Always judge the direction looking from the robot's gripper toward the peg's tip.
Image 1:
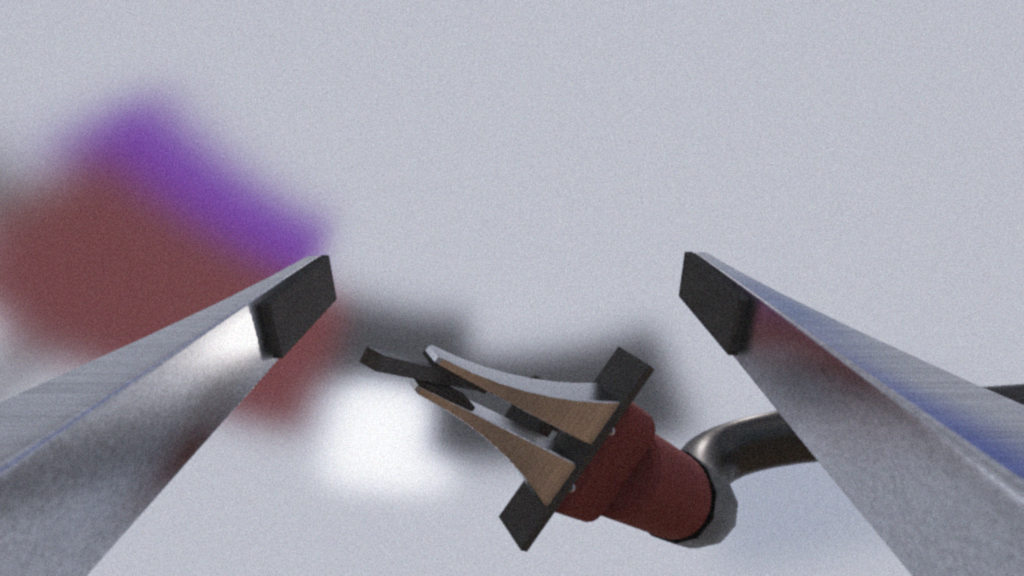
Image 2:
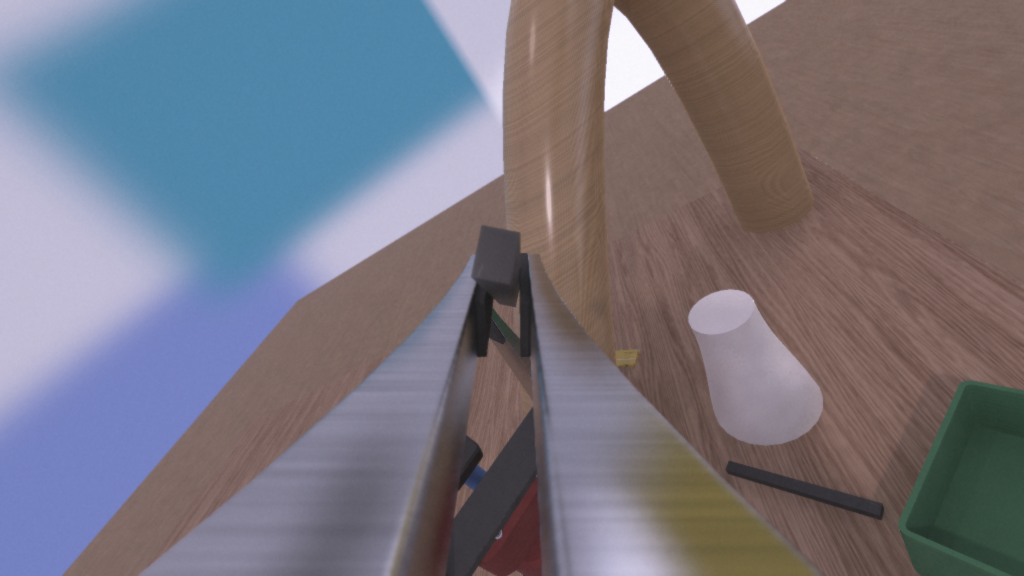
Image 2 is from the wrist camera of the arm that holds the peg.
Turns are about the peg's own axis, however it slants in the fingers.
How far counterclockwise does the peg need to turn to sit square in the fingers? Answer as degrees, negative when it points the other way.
+12
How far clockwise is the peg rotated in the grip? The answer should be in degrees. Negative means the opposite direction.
+12
